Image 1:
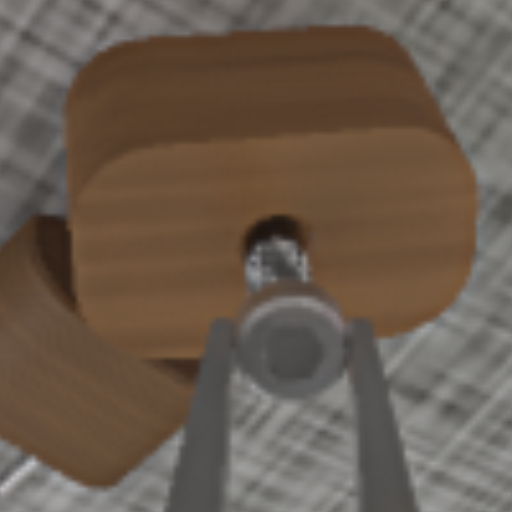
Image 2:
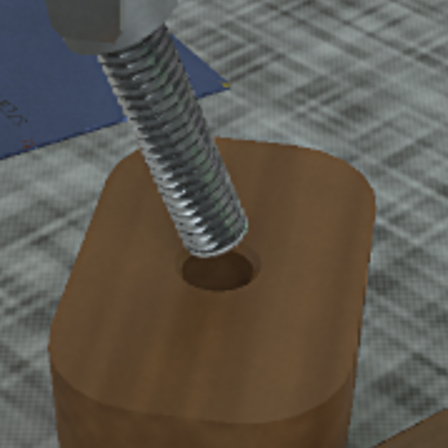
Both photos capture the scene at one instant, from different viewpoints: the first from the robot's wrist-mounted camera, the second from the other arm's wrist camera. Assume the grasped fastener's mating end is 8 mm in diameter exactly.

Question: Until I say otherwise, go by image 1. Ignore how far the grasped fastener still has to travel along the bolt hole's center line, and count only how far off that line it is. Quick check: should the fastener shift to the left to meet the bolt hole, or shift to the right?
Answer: It should shift to the right.
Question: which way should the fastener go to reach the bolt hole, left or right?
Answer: right
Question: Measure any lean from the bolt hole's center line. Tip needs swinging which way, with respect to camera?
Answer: Toward the camera.
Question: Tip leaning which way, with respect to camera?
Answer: Away from the camera.
